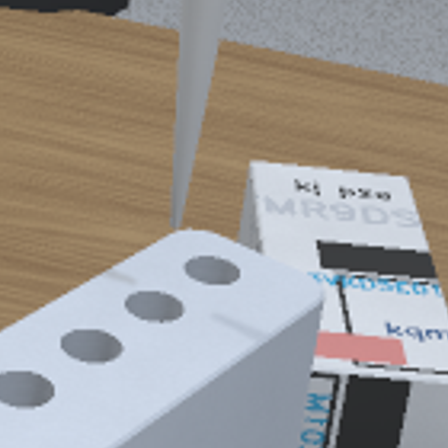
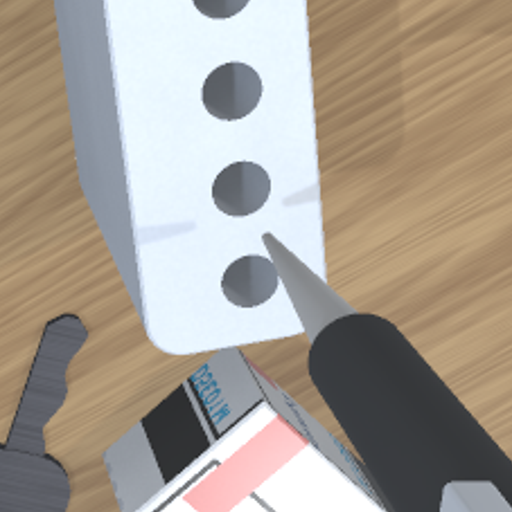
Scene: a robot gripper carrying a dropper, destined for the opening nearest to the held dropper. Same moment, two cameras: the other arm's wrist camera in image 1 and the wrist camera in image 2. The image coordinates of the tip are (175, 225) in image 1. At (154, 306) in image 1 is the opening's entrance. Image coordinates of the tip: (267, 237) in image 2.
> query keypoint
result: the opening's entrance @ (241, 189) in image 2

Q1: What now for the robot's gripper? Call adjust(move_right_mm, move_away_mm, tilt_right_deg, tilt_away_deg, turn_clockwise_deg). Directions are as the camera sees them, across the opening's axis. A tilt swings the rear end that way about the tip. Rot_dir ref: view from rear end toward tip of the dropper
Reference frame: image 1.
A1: adjust(-1.3, -2.9, 1, 6, 0)
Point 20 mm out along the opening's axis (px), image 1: (171, 184)
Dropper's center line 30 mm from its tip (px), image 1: (198, 44)
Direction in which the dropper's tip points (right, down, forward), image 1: [-0.11, 0.89, 0.44]
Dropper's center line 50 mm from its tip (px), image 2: (363, 366)
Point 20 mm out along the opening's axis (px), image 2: (277, 237)
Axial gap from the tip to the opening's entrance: 12.1 mm
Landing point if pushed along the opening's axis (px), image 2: (245, 208)
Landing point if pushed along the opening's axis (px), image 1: (164, 297)
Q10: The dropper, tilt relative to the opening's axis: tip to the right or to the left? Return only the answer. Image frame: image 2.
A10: Right
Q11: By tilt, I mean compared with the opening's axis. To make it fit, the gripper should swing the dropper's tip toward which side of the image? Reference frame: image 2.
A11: Left
